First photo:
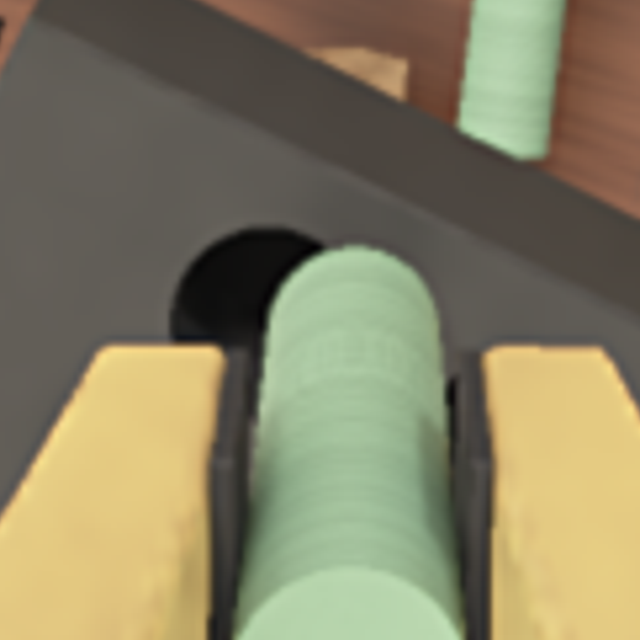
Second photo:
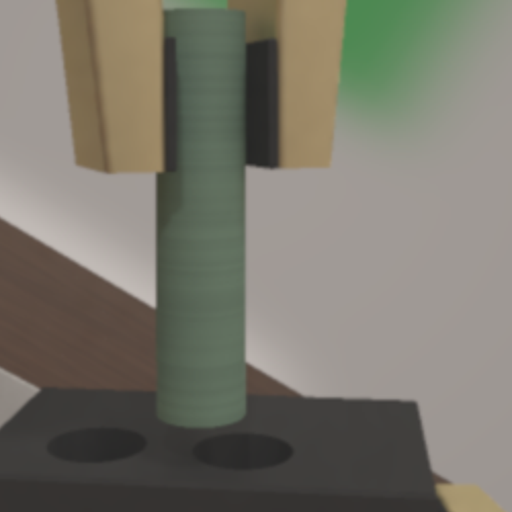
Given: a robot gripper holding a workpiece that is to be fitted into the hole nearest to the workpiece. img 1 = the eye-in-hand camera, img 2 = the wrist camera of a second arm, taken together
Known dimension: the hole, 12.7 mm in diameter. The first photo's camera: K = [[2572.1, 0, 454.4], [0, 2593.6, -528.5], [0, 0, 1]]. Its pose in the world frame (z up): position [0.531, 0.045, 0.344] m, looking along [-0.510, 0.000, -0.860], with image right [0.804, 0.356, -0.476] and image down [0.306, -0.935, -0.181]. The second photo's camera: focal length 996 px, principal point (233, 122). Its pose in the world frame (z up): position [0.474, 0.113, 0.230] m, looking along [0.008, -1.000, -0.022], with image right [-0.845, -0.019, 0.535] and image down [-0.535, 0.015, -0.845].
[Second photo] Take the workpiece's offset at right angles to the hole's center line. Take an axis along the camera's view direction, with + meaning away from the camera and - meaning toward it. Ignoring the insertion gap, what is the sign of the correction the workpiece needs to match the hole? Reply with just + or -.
+
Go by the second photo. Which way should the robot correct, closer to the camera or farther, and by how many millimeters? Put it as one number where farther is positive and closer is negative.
+2.9 mm
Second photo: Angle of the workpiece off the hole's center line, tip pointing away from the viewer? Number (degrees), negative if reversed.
0.0
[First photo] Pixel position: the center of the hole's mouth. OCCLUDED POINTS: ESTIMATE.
(265, 322)
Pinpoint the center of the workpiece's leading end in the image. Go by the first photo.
(354, 334)
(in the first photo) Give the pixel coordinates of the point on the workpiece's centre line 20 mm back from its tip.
(352, 451)
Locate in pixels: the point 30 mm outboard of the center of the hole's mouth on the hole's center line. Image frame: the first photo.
(244, 501)
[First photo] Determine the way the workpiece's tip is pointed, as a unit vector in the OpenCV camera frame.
[-0.03, 0.01, 1.00]
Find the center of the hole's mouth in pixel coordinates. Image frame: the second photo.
(242, 450)
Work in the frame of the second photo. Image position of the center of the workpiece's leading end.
(200, 412)
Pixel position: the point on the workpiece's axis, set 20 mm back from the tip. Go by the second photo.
(200, 248)
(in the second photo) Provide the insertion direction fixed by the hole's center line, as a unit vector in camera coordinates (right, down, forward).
[0.00, 1.00, 0.03]
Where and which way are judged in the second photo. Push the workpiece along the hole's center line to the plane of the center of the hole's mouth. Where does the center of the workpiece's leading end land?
(201, 459)
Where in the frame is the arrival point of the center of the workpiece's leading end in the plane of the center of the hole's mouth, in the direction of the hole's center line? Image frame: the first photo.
(354, 305)
